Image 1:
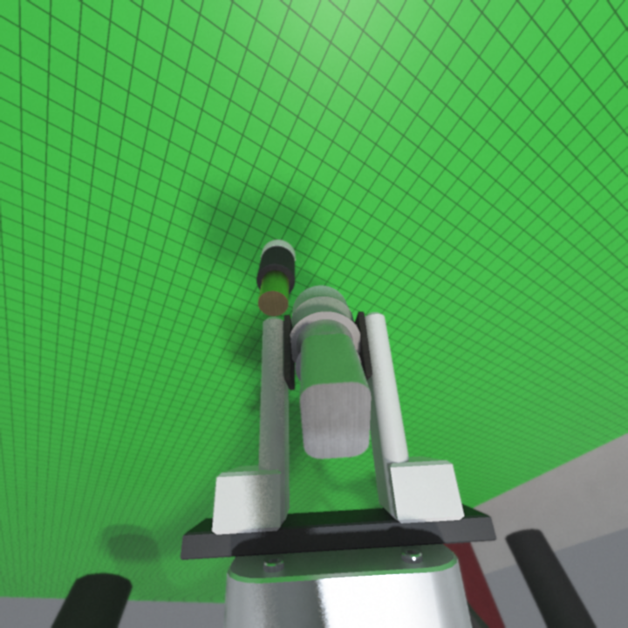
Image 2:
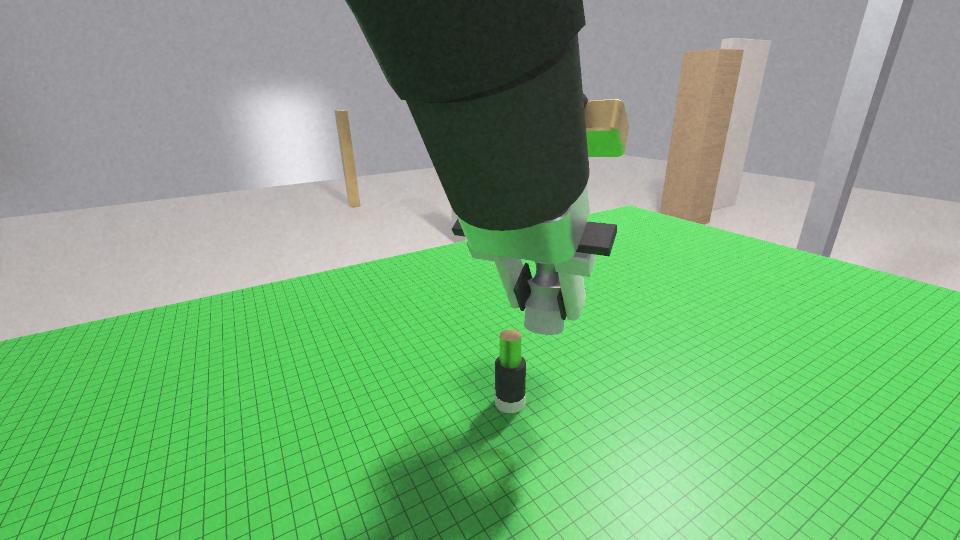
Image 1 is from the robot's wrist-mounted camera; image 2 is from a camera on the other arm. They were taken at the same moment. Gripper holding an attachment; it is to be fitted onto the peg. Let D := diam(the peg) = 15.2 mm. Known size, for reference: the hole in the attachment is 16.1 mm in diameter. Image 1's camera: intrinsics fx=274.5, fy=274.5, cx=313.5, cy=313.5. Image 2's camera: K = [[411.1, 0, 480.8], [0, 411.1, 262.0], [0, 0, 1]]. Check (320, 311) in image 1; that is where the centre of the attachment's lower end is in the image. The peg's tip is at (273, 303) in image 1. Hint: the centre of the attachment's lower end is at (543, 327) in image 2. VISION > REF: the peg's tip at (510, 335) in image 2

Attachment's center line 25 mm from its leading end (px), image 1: (323, 337)
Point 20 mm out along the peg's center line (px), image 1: (270, 328)
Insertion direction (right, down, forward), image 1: [-0.06, -0.58, 0.81]
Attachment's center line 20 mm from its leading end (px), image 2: (546, 298)
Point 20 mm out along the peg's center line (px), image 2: (510, 309)
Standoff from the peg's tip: 11.2 mm
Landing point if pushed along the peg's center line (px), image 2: (542, 342)
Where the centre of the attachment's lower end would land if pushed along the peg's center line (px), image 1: (318, 298)
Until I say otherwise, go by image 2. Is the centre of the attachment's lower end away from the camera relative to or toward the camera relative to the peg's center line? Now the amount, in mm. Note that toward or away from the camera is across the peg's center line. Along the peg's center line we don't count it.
6.8 mm toward
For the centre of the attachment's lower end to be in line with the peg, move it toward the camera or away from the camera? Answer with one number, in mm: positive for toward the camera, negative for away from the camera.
-6.8
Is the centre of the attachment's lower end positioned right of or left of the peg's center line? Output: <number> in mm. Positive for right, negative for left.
21.9
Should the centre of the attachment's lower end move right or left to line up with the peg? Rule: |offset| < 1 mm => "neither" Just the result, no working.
Left
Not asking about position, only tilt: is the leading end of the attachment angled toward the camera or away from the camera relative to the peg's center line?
Toward
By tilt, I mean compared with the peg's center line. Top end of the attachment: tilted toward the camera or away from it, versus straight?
Away
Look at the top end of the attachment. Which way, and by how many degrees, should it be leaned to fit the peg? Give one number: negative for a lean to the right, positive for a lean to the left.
+4°
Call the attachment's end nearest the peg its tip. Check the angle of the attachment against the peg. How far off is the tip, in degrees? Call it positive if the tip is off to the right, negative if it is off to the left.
-4°
